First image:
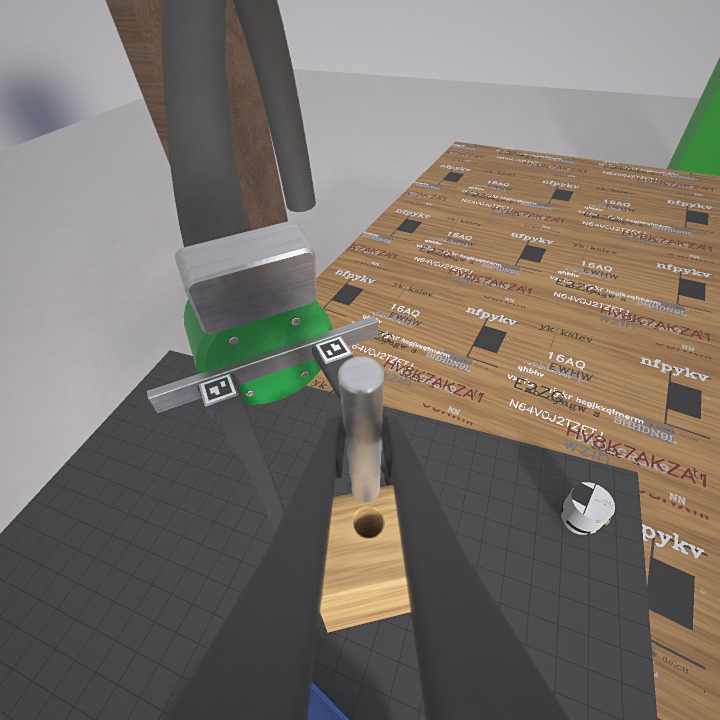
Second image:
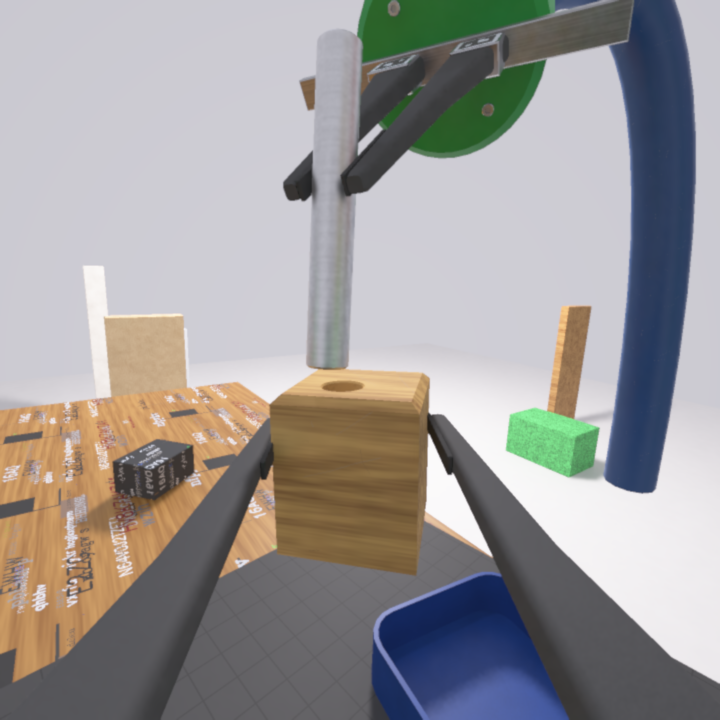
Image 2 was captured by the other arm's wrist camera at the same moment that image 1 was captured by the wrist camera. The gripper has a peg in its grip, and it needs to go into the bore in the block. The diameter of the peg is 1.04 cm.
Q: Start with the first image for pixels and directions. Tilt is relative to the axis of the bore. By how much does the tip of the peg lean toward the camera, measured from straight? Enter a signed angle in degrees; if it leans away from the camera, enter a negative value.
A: -6°
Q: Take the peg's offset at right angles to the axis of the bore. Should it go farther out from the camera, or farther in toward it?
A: Farther in toward the camera, 9.5 mm.
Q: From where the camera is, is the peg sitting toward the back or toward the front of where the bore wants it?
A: back
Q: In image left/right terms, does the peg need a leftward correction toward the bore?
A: No
